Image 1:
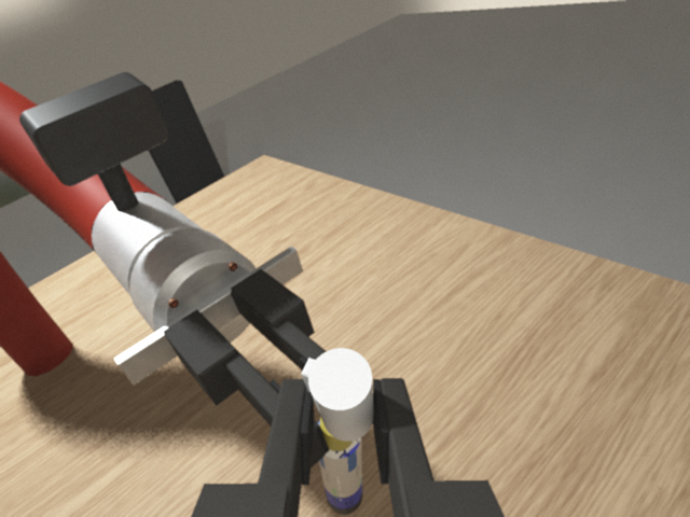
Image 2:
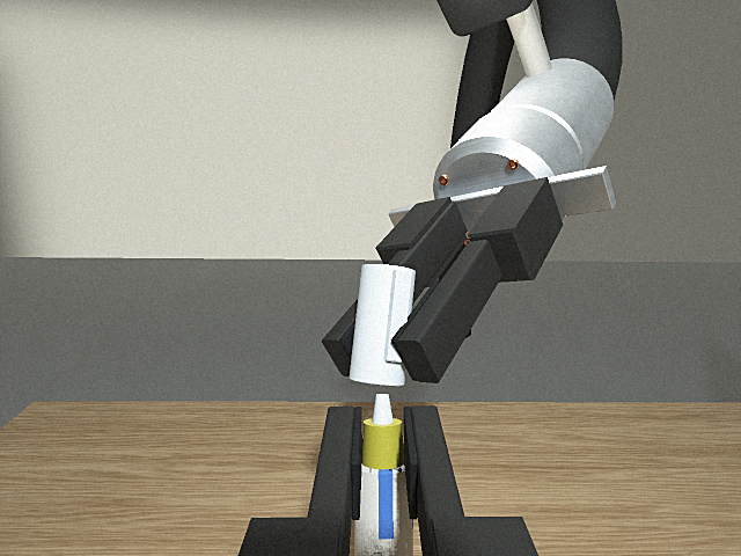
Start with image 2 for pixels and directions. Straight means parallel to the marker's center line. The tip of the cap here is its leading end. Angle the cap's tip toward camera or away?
away
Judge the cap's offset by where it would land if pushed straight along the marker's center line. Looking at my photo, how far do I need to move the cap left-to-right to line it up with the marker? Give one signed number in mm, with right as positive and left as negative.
+1.9 mm
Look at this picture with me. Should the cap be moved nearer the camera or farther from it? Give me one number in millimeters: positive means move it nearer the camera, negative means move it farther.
+5.1 mm
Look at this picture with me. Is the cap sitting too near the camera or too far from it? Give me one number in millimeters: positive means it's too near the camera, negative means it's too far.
-5.1 mm
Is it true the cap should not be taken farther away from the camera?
Yes
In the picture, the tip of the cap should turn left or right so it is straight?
right
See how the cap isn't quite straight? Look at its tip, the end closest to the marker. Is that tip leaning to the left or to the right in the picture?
Left
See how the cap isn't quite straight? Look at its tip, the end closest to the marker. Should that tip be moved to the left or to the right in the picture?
Right
